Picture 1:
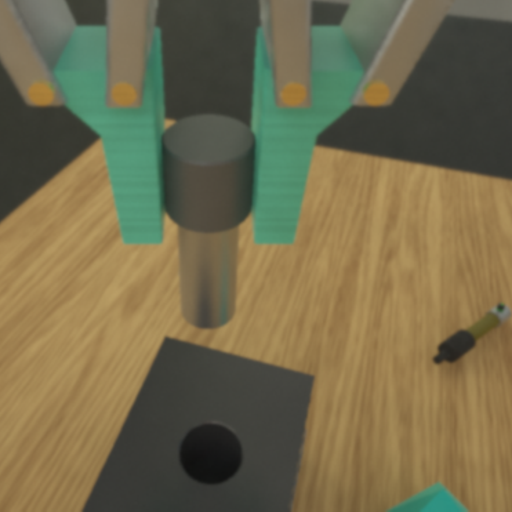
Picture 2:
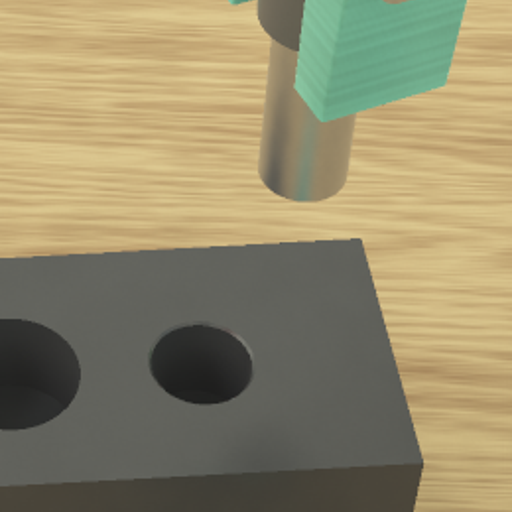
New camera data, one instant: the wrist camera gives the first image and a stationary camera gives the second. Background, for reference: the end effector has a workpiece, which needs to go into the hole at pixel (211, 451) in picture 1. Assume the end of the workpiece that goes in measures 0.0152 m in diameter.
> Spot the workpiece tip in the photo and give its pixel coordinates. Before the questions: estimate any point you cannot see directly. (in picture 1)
(208, 312)
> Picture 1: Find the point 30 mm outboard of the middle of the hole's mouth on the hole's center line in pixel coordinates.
(211, 390)
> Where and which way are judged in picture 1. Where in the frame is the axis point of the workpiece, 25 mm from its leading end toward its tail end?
(208, 244)
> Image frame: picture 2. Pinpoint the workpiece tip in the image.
(301, 178)
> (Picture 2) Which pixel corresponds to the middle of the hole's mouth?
(201, 362)
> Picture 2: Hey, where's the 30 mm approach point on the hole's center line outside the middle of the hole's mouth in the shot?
(211, 252)
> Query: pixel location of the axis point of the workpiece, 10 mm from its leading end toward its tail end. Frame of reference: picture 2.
(306, 136)
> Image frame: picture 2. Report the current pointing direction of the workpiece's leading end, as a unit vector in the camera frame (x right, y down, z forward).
[0.05, 0.75, 0.67]
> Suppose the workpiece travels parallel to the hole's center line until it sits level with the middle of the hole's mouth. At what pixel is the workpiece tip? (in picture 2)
(281, 332)
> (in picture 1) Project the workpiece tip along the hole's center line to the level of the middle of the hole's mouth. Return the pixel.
(208, 399)
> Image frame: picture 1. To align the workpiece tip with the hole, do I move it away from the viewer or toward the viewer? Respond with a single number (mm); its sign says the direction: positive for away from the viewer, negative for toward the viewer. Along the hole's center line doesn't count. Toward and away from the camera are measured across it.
-16.9
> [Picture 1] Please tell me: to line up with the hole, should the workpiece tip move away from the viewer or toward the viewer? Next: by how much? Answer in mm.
16.9 mm toward
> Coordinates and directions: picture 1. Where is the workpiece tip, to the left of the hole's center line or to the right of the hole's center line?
Left
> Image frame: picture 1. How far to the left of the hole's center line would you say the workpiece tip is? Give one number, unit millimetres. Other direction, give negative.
1.0
